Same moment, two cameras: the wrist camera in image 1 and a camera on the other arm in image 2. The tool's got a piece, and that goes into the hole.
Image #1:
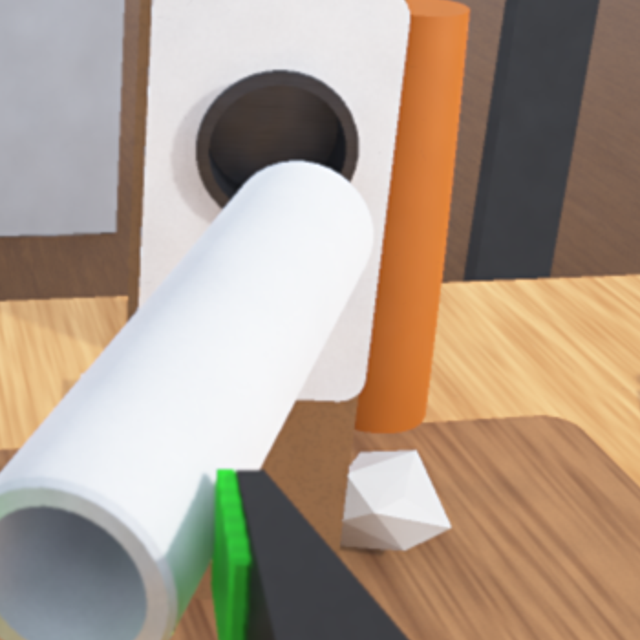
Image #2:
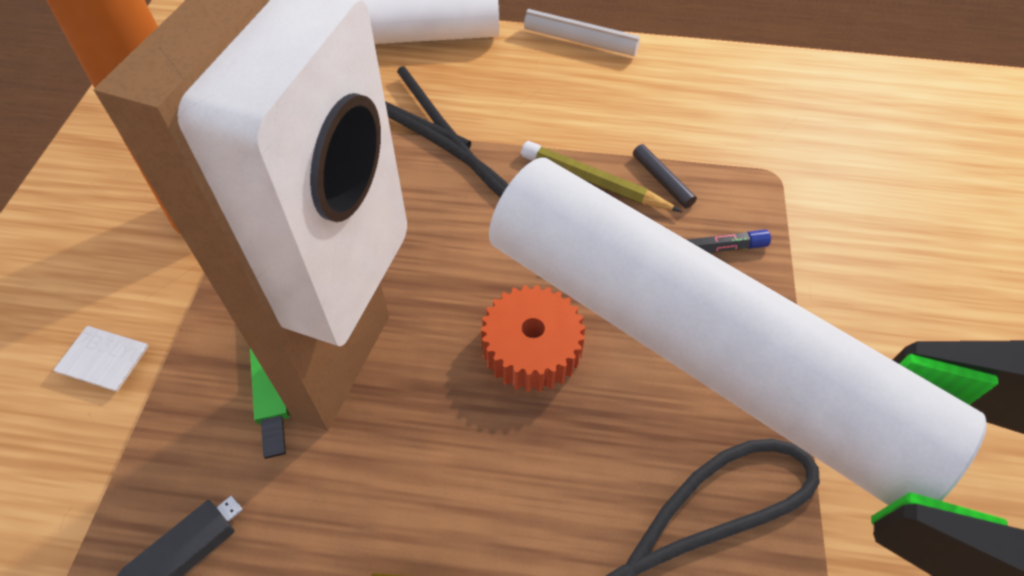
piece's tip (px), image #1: [300, 231]
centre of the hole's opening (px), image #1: [277, 151]
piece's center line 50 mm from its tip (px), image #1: [223, 344]
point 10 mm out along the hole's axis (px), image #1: [281, 166]
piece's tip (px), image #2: [521, 203]
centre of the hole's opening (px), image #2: [351, 159]
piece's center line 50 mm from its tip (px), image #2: [683, 304]
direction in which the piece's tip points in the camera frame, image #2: [-0.78, -0.53, 0.33]
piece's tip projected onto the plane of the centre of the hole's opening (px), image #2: [351, 157]
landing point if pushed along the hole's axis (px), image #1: [278, 147]
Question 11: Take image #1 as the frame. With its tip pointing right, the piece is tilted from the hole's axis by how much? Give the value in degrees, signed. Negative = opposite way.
18
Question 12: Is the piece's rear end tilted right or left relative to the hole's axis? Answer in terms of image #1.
left
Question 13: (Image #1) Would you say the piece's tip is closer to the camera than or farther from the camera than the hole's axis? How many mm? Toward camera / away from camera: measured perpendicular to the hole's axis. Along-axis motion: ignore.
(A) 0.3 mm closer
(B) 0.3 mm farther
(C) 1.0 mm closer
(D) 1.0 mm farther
C
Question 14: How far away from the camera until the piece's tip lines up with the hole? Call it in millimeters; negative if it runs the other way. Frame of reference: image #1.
1.0
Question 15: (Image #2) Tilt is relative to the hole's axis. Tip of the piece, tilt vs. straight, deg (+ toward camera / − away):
-12°
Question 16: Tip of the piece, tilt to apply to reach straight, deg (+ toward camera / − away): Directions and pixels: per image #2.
12°
